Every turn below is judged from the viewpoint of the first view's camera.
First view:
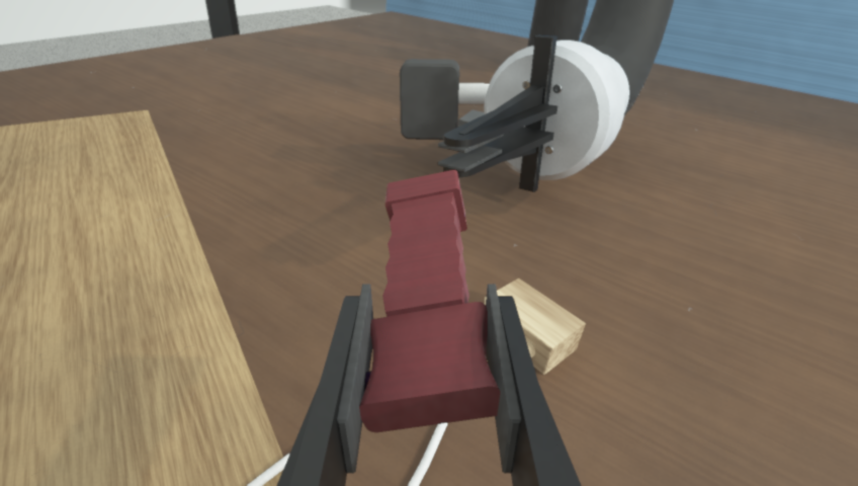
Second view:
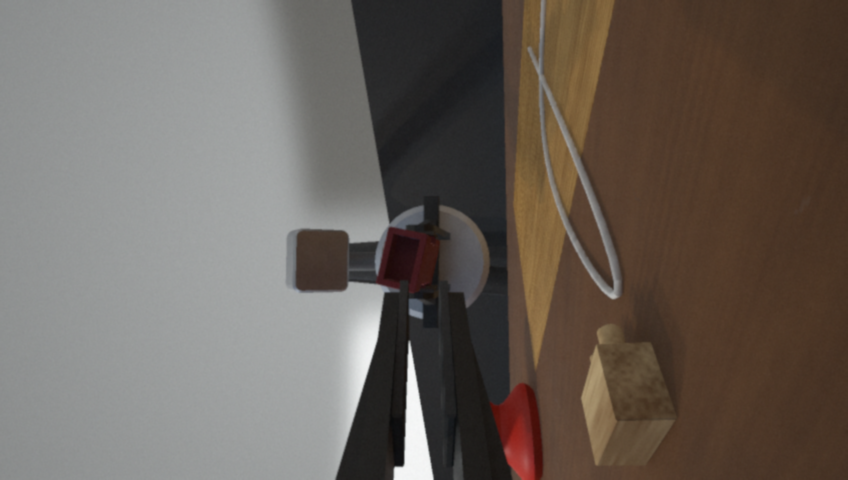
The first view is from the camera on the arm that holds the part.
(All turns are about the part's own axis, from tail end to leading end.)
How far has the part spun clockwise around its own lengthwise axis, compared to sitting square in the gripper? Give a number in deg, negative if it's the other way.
-12
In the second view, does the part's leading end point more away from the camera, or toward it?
toward
